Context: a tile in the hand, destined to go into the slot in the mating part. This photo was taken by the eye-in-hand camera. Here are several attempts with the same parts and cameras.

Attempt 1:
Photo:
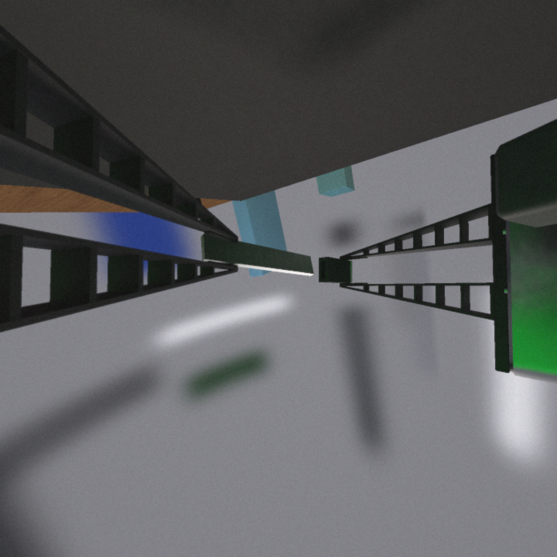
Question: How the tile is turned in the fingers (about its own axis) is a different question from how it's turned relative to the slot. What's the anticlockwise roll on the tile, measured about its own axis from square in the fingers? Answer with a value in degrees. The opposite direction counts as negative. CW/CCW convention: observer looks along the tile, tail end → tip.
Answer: 17

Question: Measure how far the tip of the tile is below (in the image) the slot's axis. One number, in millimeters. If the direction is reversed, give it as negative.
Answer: -1.9

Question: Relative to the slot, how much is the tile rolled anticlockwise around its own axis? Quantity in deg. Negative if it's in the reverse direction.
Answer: 17

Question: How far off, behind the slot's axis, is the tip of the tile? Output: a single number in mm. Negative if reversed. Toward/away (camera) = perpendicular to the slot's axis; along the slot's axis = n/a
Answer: -1.7

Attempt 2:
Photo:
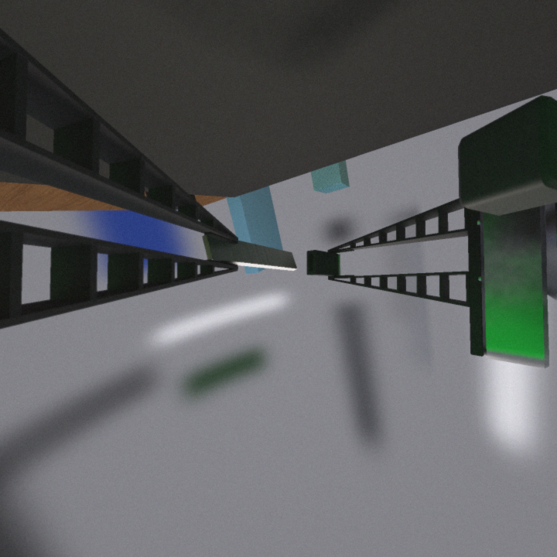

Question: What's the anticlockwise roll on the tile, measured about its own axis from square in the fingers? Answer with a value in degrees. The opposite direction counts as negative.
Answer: 20

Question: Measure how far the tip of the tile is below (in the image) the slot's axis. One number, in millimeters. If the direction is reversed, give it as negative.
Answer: 0.9

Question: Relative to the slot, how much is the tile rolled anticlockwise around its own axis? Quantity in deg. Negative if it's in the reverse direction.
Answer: 20

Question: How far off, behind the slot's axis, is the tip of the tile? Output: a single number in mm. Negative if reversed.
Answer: 6.3

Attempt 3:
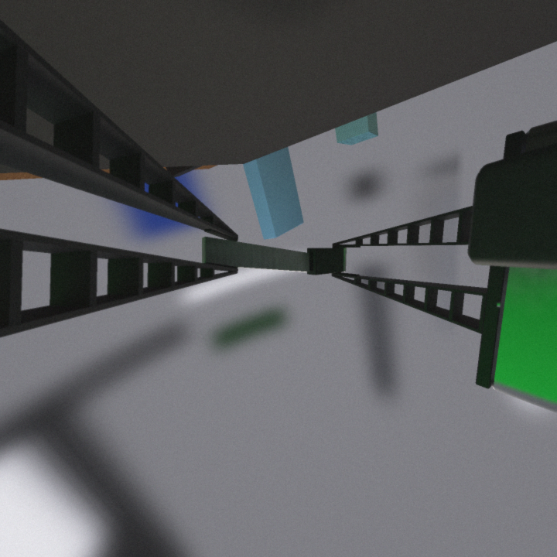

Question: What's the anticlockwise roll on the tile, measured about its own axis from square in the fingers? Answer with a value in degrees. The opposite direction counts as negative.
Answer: 1

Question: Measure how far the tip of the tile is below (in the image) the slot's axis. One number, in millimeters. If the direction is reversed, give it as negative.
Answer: 0.7

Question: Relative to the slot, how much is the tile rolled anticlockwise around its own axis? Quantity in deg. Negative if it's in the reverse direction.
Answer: 8

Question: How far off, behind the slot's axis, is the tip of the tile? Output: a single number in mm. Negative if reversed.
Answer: 1.6

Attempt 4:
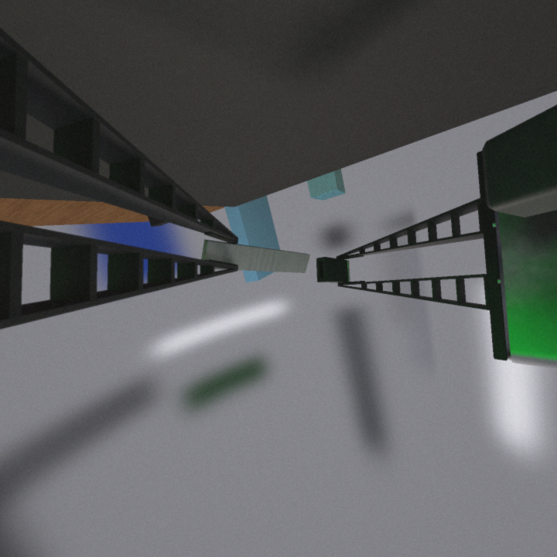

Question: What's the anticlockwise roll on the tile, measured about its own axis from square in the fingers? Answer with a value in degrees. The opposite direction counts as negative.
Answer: -20

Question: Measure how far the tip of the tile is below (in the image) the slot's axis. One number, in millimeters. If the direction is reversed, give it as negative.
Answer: -4.2

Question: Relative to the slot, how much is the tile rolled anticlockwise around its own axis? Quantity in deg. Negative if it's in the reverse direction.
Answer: -23

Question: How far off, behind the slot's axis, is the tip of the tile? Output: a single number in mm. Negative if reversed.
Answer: 0.7

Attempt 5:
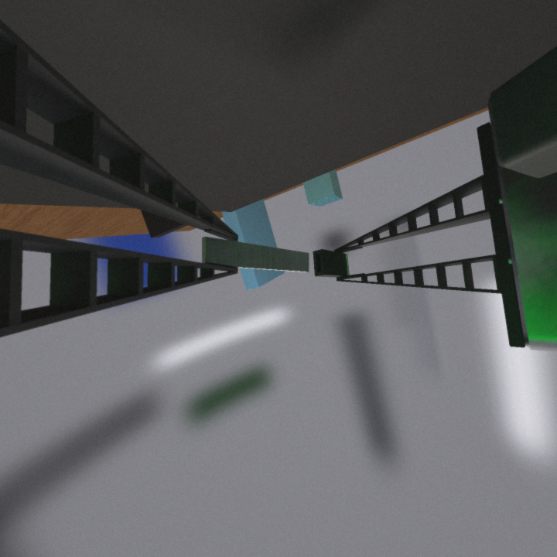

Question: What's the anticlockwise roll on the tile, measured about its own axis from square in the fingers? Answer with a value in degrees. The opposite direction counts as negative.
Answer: 0

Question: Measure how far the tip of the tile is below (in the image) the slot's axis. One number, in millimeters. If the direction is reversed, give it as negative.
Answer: 0.9

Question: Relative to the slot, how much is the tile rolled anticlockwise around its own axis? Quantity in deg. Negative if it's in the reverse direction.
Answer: -5

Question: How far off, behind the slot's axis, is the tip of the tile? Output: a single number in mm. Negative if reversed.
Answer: 3.0

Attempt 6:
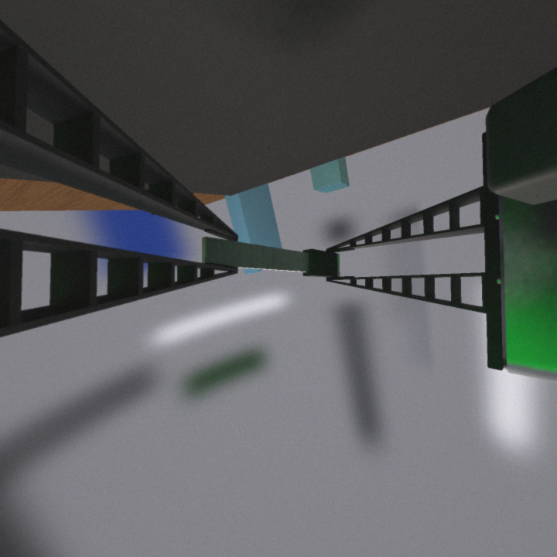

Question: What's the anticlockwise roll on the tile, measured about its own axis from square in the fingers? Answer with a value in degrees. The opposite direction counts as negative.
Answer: 0

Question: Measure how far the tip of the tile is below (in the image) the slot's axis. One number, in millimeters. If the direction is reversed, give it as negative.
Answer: 0.0

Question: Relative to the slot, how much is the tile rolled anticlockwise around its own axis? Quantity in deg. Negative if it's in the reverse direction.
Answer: 0

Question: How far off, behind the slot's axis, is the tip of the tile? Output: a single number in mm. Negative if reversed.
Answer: 0.0
